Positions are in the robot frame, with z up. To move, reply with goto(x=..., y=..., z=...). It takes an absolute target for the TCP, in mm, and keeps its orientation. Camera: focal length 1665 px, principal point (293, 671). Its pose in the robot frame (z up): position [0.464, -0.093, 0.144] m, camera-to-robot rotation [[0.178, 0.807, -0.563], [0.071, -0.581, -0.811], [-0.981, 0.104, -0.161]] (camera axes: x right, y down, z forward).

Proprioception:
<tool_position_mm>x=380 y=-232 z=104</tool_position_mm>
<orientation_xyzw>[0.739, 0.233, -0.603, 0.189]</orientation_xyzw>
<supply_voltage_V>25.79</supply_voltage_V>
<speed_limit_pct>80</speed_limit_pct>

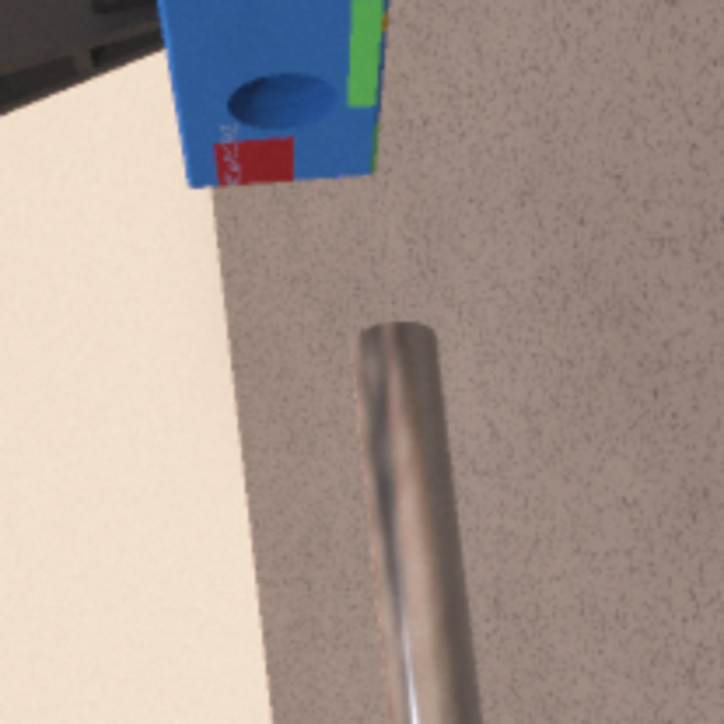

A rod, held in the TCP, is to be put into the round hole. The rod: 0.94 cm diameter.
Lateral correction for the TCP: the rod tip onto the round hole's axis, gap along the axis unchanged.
goto(x=381, y=-228, z=115)
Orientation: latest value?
[0.739, 0.233, -0.603, 0.189]
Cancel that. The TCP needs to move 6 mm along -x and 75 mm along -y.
goto(x=374, y=-307, z=104)
